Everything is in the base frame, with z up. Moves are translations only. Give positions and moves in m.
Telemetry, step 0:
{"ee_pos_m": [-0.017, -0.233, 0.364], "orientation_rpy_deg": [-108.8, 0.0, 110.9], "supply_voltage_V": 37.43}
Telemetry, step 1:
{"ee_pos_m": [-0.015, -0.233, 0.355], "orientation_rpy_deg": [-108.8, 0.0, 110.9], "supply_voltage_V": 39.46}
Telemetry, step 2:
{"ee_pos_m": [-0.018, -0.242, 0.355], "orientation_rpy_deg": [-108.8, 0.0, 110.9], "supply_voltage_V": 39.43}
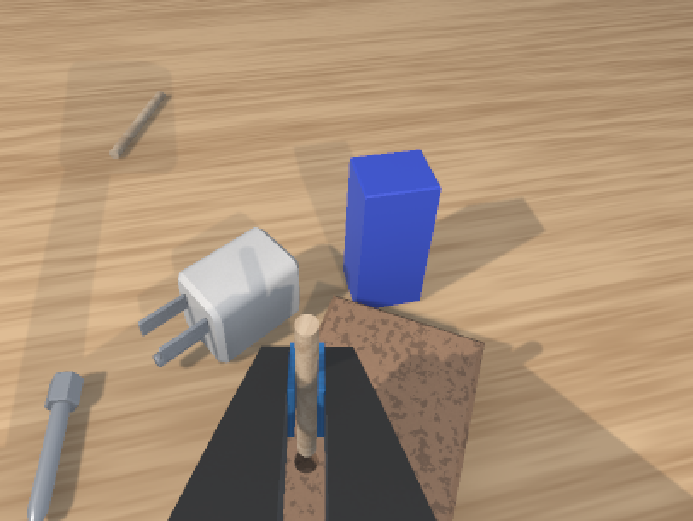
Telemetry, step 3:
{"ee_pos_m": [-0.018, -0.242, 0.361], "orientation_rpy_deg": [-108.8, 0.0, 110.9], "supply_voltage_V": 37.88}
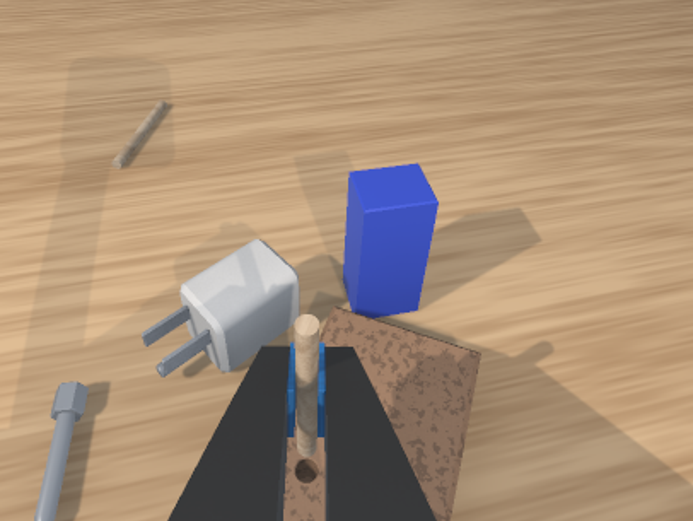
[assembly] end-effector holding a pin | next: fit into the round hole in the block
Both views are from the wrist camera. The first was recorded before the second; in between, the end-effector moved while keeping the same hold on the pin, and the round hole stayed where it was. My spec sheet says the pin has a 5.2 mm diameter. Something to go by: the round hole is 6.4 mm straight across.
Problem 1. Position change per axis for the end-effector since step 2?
[0.000, 0.000, 0.006]

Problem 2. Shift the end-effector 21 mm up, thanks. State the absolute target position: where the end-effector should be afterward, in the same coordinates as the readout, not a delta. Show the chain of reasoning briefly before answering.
Now at [-0.018, -0.242, 0.361]
Move by [0.000, 0.000, 0.021]
x: -0.018 + 0.000 = -0.018
y: -0.242 + 0.000 = -0.242
z: 0.361 + 0.021 = 0.382
Answer: [-0.018, -0.242, 0.382]
